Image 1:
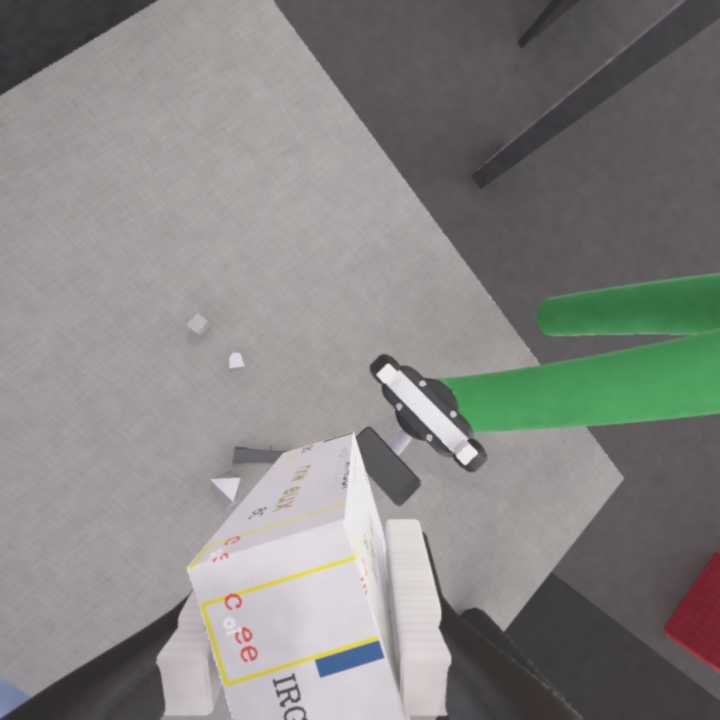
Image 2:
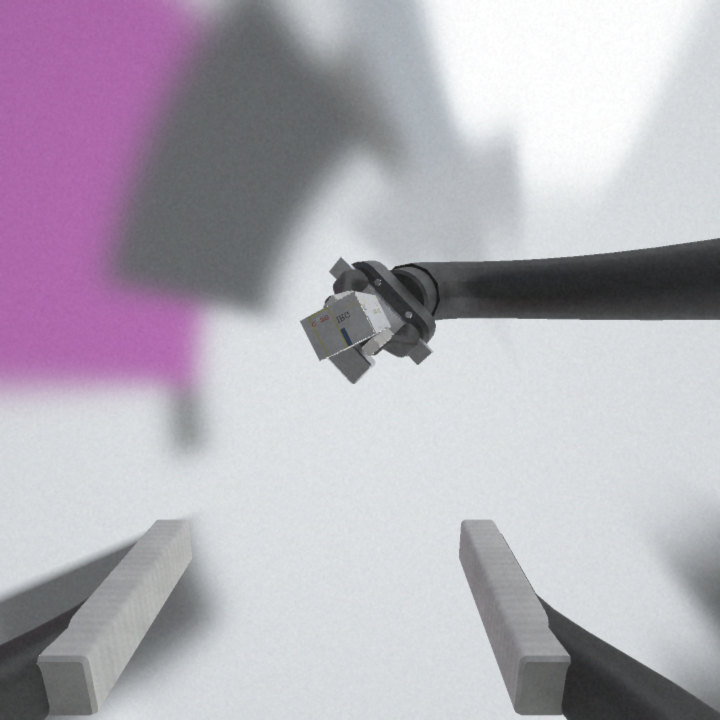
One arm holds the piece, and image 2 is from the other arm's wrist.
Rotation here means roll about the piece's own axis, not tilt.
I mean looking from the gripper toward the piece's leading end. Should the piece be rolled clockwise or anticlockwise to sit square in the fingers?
clockwise

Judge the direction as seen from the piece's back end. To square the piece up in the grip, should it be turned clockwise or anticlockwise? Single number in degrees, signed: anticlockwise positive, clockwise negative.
-17

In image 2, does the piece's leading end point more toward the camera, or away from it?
toward

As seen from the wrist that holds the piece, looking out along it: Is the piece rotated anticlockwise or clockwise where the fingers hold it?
anticlockwise
